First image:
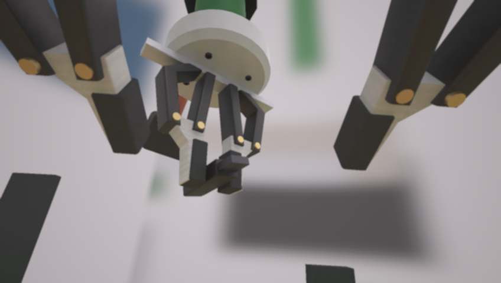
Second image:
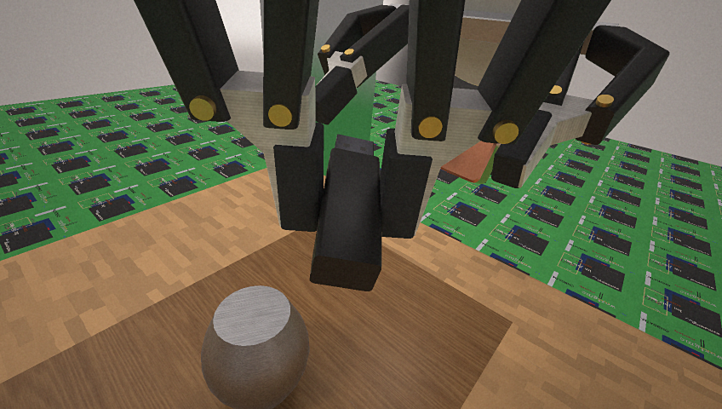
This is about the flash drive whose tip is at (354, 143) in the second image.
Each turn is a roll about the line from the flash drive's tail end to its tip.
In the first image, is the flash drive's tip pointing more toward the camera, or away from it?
toward
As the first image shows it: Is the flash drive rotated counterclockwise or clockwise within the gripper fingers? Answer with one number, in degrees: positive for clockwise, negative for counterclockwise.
-9
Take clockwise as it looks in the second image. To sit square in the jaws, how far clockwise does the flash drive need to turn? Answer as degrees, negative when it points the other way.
-9
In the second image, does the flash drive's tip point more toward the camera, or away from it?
away
